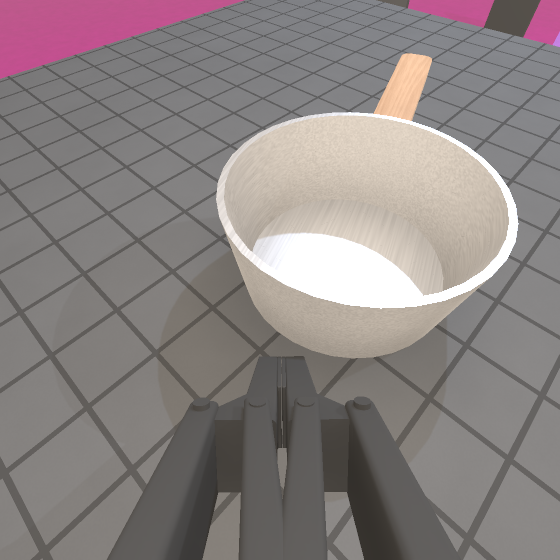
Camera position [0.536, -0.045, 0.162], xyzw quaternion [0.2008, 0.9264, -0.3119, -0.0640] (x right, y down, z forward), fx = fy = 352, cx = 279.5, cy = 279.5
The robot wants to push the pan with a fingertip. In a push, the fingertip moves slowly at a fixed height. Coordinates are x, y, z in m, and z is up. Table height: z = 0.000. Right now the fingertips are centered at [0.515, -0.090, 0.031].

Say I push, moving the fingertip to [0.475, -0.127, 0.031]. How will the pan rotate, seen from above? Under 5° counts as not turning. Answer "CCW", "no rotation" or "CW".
no rotation

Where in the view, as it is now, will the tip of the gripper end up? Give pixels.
[328, 278]

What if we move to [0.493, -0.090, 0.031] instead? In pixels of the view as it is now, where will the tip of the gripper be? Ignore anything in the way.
[331, 360]

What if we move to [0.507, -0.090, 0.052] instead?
[304, 349]

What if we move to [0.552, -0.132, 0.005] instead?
[177, 356]
